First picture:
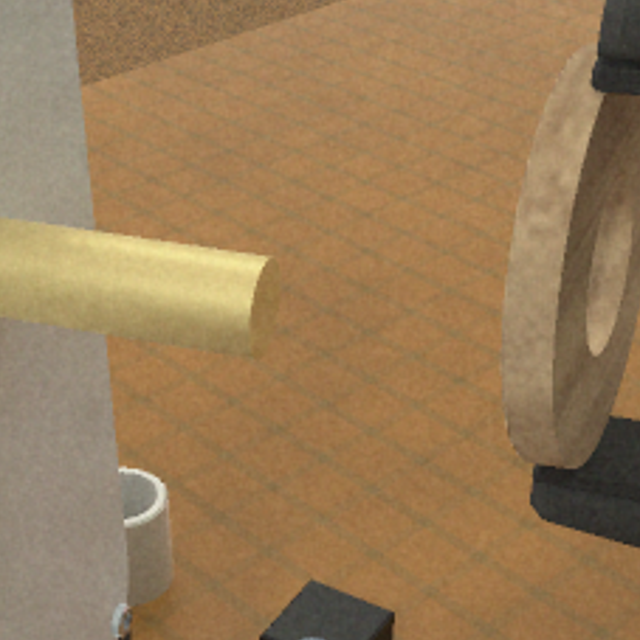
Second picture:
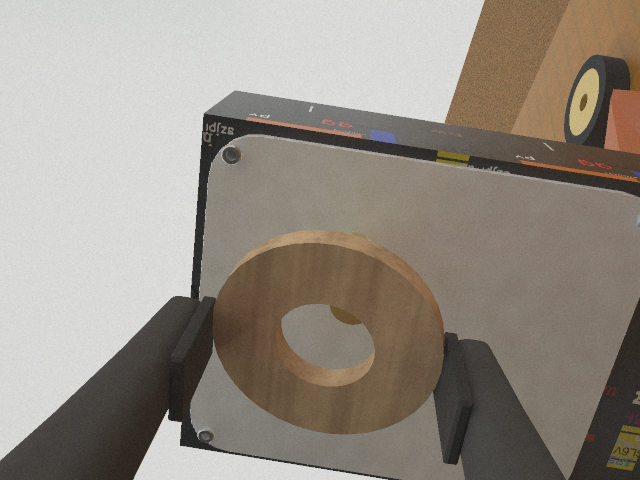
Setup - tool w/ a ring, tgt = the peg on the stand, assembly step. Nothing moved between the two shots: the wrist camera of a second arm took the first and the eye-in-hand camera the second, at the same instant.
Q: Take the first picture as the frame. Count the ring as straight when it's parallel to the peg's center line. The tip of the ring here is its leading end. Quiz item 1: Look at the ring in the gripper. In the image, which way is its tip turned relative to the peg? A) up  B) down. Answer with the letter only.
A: B
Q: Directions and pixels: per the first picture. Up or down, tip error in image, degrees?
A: Down 2°
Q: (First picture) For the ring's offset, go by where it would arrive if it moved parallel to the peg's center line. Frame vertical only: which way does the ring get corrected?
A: Toward the bottom
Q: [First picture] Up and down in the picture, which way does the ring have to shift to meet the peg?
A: Down
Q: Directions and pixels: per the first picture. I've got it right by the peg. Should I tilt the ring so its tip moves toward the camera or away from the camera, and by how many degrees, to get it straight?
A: Tip toward the camera, 10°
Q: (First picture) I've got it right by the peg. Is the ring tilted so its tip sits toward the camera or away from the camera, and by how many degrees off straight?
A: Tip away from the camera, 10°
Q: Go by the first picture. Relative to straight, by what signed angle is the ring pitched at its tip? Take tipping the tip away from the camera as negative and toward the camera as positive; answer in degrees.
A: -10°
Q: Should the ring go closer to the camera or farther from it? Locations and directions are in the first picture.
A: Closer
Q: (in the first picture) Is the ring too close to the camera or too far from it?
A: Too far
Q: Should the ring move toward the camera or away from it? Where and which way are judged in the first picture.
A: toward
